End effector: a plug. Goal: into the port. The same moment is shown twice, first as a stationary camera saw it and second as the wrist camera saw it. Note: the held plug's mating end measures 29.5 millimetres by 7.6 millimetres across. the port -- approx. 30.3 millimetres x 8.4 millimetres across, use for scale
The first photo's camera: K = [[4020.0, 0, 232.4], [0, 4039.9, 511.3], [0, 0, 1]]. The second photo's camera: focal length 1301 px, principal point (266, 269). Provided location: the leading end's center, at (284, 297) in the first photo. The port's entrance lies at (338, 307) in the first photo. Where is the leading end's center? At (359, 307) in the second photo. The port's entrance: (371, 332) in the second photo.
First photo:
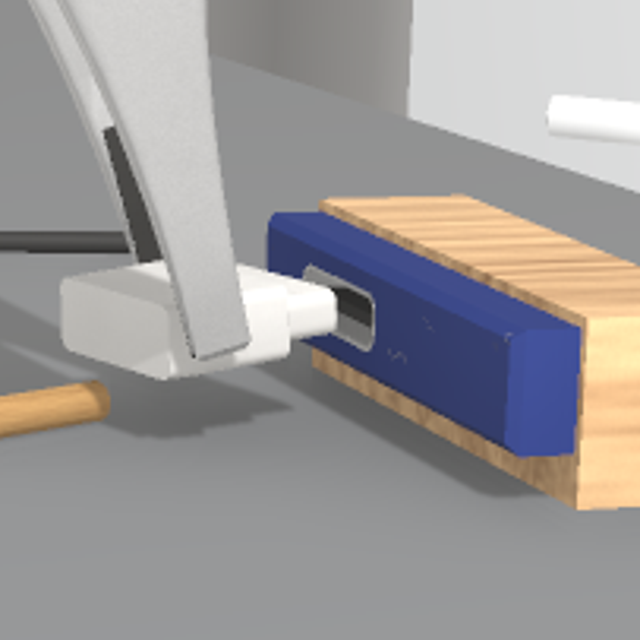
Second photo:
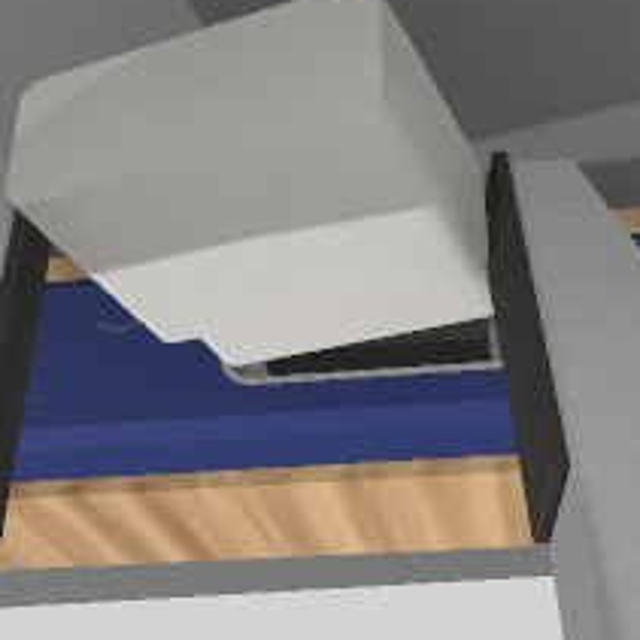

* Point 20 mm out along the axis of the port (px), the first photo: (228, 311)
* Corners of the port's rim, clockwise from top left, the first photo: (305, 266), (374, 300), (371, 349), (303, 314)
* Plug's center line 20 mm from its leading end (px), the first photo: (187, 315)
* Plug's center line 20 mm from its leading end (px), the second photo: (269, 198)
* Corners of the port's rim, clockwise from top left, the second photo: (228, 306), (517, 284), (525, 359), (226, 379)
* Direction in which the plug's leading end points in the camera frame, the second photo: [0.43, 0.48, 0.76]
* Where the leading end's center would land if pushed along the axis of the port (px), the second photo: (371, 350)
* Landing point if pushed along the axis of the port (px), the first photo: (338, 295)
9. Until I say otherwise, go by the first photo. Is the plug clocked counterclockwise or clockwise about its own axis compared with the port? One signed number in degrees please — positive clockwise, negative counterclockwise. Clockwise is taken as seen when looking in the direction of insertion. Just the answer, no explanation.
0
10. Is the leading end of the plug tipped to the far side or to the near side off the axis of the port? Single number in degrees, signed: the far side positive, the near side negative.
14
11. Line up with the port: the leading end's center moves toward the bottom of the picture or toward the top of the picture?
Down
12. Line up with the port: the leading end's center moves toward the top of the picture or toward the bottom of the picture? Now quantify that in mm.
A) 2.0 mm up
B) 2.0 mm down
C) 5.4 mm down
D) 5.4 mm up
B
